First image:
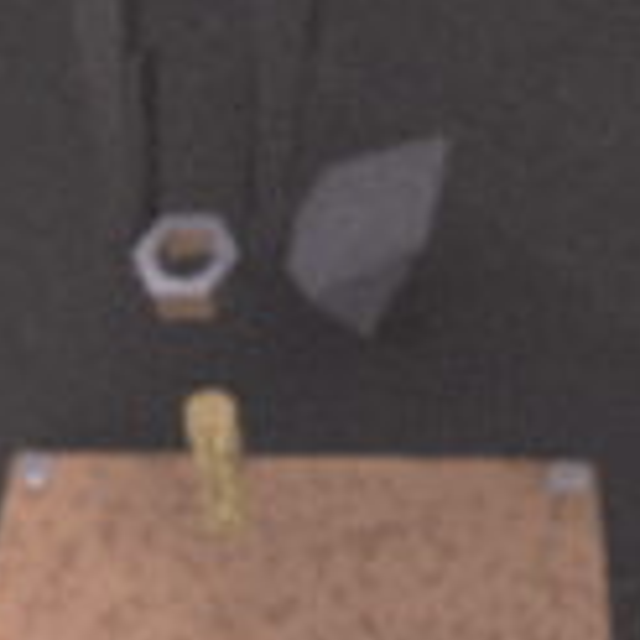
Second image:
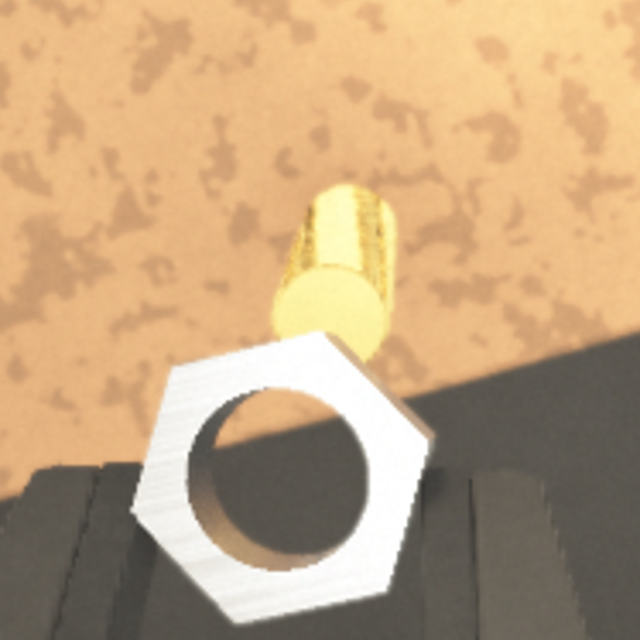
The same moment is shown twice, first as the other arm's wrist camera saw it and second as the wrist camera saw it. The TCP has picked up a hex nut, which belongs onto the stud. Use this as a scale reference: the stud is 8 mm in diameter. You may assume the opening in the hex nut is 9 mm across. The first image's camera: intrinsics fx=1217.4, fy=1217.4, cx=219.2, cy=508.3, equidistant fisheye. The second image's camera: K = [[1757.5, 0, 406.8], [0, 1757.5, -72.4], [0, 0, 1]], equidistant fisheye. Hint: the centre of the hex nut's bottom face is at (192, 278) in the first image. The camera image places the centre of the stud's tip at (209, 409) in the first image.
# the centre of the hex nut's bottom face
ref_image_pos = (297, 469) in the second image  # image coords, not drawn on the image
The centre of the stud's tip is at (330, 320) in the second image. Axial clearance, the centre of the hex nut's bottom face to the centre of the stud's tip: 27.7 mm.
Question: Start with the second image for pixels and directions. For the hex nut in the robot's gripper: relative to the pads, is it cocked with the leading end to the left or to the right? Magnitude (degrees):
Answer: 4° right
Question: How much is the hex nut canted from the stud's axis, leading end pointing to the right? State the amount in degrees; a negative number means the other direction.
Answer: 7
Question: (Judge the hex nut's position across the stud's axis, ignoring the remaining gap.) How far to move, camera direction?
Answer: 0.9 mm toward the camera.
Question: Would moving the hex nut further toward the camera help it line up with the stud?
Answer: Yes
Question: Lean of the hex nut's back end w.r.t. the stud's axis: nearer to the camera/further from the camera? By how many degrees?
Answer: 14° nearer
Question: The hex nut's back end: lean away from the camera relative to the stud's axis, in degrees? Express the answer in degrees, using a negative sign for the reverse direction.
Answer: -14
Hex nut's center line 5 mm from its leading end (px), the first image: (187, 260)
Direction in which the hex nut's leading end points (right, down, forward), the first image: [0.14, 0.35, 0.93]
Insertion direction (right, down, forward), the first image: [0.10, 0.60, 0.80]
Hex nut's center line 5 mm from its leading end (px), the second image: (283, 476)
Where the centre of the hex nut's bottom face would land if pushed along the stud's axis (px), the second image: (325, 332)
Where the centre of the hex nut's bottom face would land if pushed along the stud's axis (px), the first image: (213, 406)
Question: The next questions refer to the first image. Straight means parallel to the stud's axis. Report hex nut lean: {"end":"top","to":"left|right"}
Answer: {"end":"top","to":"left"}
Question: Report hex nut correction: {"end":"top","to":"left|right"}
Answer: {"end":"top","to":"right"}
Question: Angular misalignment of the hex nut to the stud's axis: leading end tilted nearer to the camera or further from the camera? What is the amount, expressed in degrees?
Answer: 15° further
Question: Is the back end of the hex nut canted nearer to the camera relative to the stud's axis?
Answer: Yes
